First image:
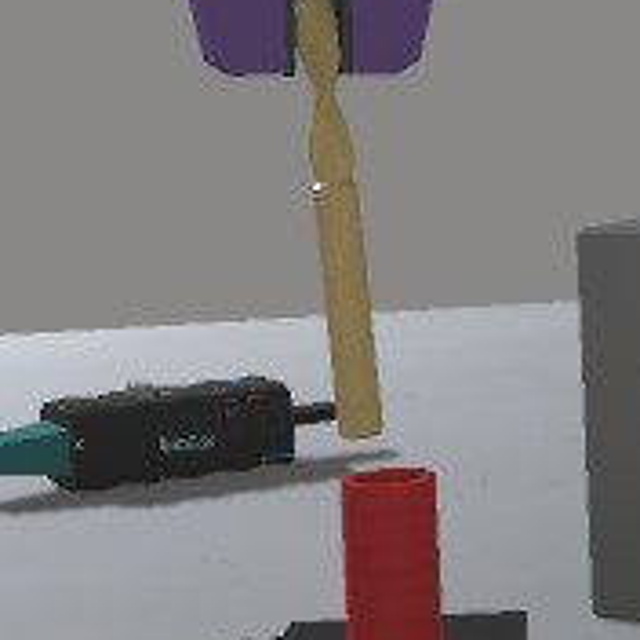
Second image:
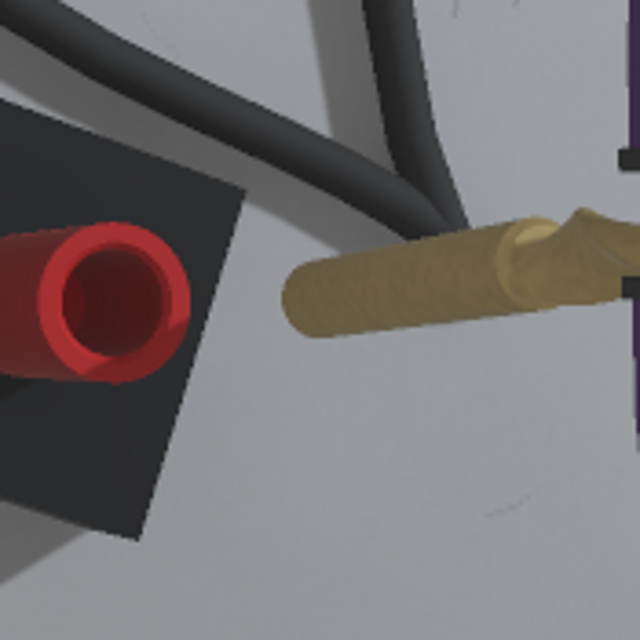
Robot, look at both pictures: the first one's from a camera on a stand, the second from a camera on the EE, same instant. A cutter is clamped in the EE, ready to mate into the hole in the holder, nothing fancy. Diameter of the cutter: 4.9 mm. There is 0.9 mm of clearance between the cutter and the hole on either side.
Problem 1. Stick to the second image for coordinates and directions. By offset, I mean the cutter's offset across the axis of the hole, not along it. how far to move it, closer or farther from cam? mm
closer, 12.3 mm
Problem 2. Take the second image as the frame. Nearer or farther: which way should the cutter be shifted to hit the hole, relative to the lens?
Nearer
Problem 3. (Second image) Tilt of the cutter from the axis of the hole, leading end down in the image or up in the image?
Down
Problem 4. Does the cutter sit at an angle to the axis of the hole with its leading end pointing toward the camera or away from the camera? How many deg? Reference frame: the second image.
0°
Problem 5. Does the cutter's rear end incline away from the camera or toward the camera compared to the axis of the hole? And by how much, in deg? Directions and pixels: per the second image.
0°
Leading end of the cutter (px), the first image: (361, 435)
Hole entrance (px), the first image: (387, 477)
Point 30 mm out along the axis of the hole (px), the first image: (373, 191)
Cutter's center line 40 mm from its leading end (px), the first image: (322, 72)
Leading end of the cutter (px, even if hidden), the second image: (314, 300)
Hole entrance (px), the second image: (115, 302)
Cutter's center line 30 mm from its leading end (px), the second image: (562, 260)
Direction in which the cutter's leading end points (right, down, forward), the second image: [-0.28, 0.09, 0.96]
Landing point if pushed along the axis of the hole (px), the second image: (299, 300)
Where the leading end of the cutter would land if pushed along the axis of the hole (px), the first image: (362, 457)
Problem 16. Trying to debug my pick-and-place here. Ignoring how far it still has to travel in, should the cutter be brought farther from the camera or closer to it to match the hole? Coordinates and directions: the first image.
Closer
